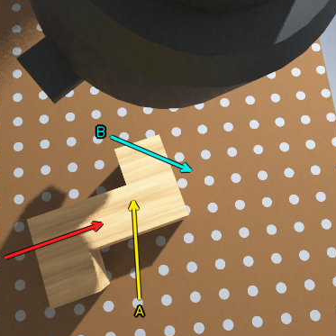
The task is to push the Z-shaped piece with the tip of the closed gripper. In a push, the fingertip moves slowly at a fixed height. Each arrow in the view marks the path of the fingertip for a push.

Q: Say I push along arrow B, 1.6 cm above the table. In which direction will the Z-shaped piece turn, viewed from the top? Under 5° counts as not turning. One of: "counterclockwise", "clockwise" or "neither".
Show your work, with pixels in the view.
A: The push goes from (111, 137) to (189, 170).
In the view, it goes mostly right.
The center of mass is at (112, 219).
The push's line passes above the center of mass.
Pushing right, above the center of mass, turns it clockwise.
Answer: clockwise
